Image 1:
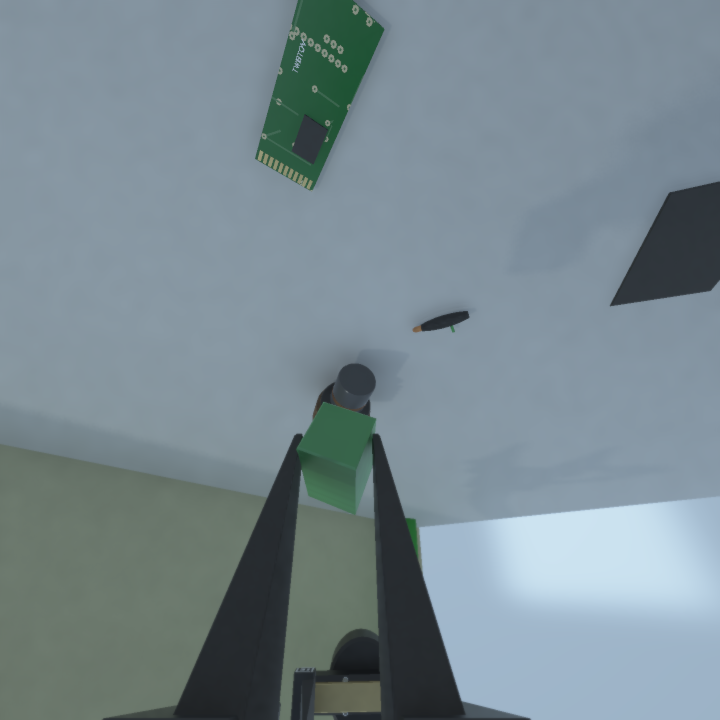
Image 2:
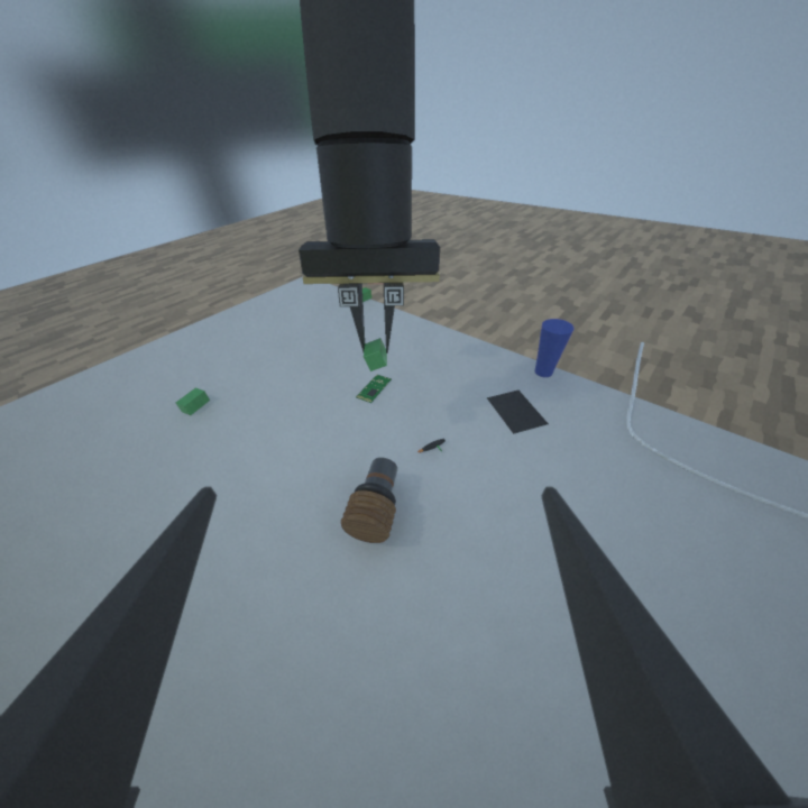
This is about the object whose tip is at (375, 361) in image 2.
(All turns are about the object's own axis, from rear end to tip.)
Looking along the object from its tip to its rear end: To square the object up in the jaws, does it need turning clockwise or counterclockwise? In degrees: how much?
clockwise, 21°
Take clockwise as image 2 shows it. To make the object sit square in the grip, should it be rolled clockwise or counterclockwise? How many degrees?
clockwise, 21°
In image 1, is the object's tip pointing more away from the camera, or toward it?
away
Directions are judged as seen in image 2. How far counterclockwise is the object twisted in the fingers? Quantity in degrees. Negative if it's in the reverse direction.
21
